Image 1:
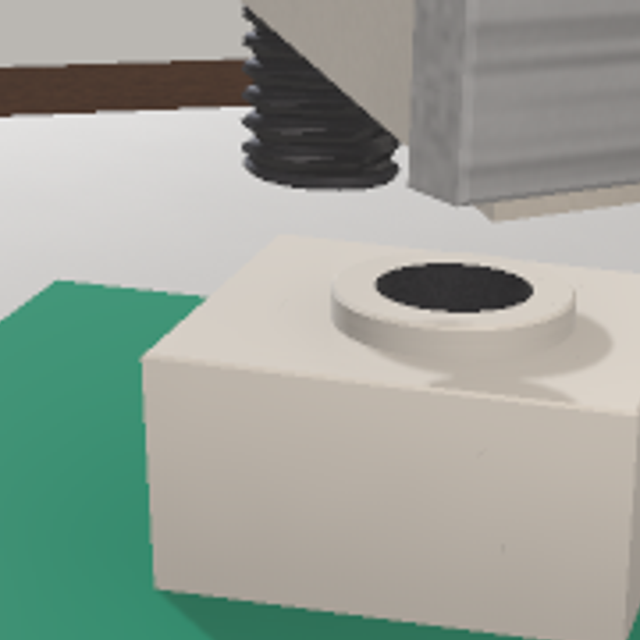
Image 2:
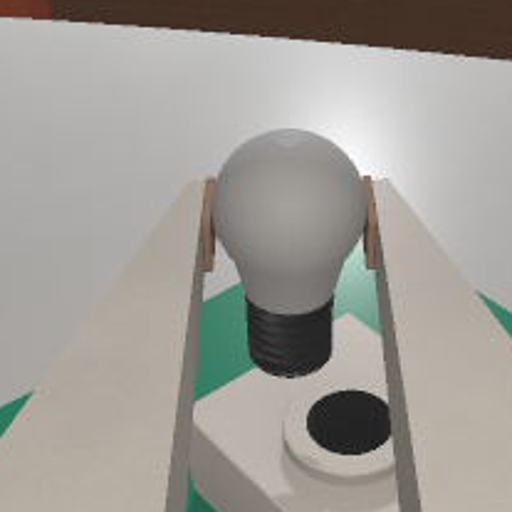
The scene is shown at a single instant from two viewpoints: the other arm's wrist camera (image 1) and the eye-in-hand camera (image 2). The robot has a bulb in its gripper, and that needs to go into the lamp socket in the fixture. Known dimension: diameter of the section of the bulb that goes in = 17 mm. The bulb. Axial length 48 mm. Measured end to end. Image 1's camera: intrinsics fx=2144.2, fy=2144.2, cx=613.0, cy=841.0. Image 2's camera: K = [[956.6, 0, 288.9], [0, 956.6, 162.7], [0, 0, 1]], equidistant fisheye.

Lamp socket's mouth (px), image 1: (454, 287)
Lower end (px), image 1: (320, 172)
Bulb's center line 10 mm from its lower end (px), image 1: (322, 75)
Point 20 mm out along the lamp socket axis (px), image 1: (457, 100)
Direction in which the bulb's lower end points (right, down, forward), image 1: [-0.08, 0.86, 0.50]
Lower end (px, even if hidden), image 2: (290, 350)
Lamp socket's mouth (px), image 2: (350, 421)
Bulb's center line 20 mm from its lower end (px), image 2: (289, 271)
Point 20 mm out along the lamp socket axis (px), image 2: (350, 349)
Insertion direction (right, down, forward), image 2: [0.04, 0.84, 0.54]
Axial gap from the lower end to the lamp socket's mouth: 11.9 mm
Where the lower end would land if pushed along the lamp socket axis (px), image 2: (292, 391)
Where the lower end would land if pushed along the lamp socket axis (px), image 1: (322, 281)

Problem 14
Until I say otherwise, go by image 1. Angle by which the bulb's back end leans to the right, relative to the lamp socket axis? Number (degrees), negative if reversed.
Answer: +2

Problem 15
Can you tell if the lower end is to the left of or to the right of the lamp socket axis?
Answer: Left

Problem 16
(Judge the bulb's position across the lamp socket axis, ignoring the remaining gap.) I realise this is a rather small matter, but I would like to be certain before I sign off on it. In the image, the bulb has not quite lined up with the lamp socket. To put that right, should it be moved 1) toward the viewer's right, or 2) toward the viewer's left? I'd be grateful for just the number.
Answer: 1

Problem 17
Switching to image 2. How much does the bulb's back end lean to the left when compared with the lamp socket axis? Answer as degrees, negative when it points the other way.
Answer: -2

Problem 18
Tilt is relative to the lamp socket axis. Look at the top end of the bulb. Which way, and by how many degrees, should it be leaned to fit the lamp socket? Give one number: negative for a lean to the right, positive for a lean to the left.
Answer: +2°

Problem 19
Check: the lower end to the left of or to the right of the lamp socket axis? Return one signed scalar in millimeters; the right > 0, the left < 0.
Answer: -11.5
